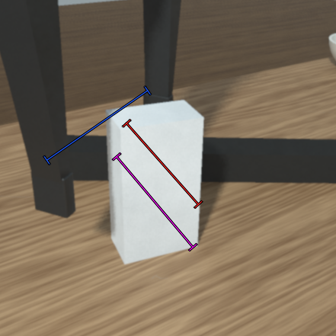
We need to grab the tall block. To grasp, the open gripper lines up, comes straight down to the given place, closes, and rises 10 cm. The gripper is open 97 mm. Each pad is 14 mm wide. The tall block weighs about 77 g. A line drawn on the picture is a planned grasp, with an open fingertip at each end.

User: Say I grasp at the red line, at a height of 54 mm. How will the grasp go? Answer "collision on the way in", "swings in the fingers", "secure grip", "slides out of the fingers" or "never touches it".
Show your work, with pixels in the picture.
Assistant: Open fingertips: (126, 123) and (198, 204)
Way in: clear.
The fingers overlap it by 26 mm from their tips.
Width at the pads: 25 mm
Once gripped, the pads press on it head-on.
Weight: about 77 g
Center of mass: (154, 182), 2 mm horizontally from the middle of where it's gripped
The pads can hold that.
Answer: secure grip
